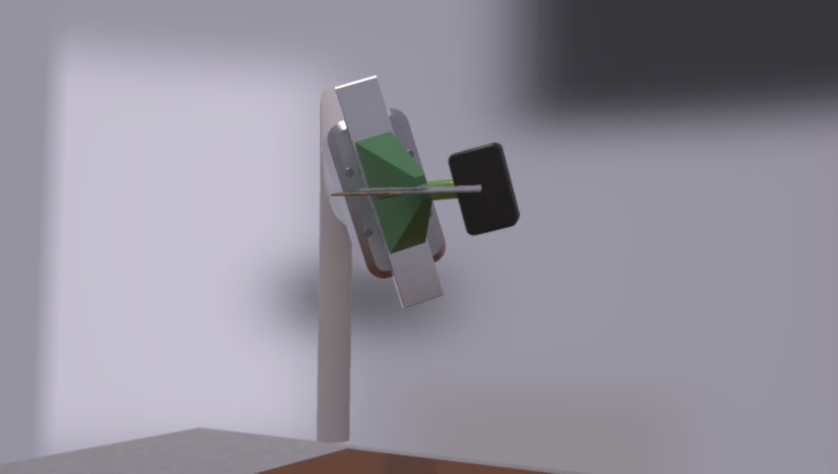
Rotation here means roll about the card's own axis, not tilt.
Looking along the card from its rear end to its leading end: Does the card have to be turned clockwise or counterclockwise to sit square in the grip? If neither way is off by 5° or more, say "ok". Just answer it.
Clockwise
